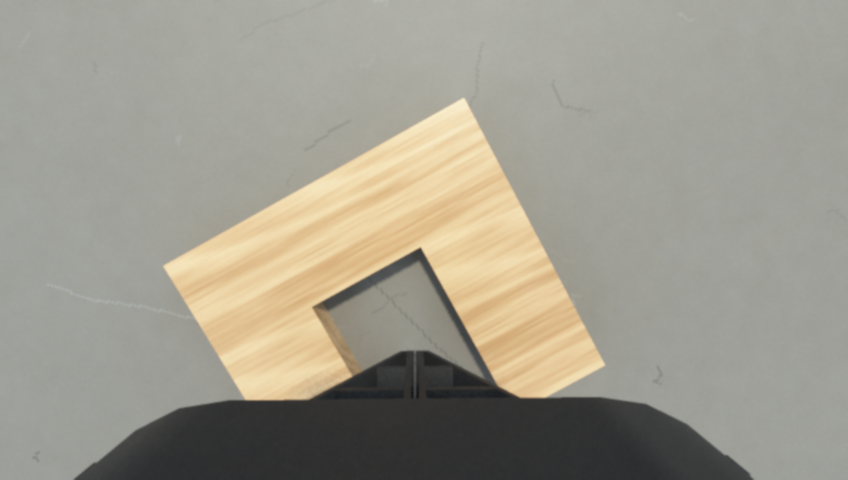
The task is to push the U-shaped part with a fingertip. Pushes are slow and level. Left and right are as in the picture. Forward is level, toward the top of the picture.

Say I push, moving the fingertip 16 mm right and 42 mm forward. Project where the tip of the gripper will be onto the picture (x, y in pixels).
(469, 224)

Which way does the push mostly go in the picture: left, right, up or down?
up

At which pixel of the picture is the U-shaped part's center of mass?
(381, 297)

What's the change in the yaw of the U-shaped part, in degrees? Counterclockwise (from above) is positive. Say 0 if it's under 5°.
23

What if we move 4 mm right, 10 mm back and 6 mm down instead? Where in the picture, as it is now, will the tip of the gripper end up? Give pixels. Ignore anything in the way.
(426, 390)
